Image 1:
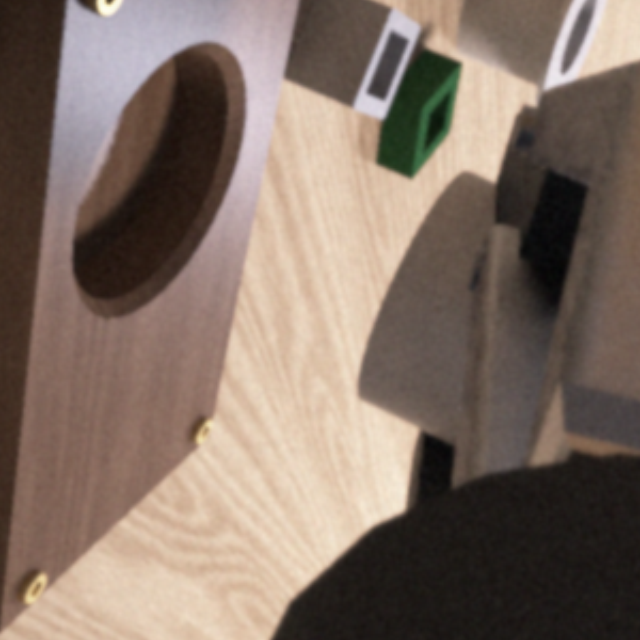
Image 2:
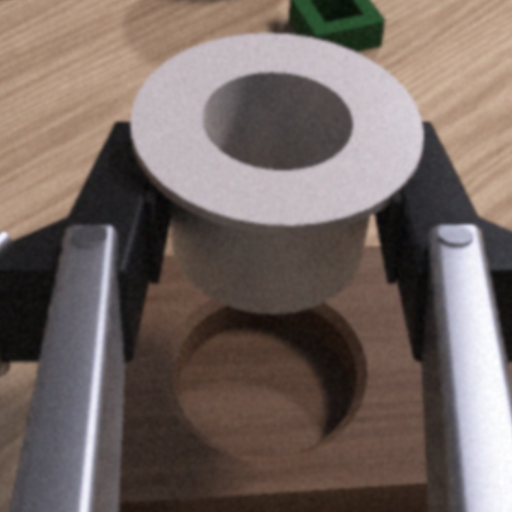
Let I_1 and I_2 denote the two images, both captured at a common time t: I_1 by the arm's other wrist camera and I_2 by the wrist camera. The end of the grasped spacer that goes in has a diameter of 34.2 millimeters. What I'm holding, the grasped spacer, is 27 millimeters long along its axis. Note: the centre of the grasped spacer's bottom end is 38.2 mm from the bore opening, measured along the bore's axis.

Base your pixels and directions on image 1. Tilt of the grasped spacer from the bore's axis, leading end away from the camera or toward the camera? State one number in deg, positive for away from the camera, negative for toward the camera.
-3
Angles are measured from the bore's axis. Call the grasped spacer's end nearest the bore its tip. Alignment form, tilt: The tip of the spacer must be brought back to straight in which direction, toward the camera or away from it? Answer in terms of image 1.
The tip must be brought back 3° away from the camera.
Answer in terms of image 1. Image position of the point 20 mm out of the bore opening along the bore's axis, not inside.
(293, 238)
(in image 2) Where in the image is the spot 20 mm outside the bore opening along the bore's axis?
(267, 306)
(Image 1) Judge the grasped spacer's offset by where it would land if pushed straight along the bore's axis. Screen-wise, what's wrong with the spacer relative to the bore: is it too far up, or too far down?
It's too far up on the screen.
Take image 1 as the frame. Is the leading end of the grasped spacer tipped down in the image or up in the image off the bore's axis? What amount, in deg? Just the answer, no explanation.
Up, 1 deg
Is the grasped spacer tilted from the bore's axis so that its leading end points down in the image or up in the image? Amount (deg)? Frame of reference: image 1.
Up, 1 deg
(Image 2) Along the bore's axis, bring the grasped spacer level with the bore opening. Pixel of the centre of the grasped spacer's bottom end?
(264, 360)
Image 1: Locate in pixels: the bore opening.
(167, 182)
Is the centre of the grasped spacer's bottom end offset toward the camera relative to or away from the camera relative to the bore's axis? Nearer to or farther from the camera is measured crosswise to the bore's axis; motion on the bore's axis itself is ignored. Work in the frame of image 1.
Away
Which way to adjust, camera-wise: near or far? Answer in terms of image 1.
Near.
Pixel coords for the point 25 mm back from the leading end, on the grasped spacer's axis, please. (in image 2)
(276, 130)
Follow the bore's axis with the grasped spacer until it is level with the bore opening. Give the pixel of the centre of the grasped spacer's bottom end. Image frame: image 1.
(173, 178)
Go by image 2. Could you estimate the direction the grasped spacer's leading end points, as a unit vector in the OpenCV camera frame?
[-0.06, 0.75, 0.66]
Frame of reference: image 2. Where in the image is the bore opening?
(265, 366)
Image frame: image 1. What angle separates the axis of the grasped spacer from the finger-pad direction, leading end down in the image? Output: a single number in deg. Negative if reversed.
-3
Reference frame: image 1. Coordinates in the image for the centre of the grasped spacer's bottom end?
(417, 285)
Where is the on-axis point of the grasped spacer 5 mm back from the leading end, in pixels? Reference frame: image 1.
(450, 301)
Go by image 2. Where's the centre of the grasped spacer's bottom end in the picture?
(268, 236)
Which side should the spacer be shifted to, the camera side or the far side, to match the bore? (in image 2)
The camera side, 2 mm.
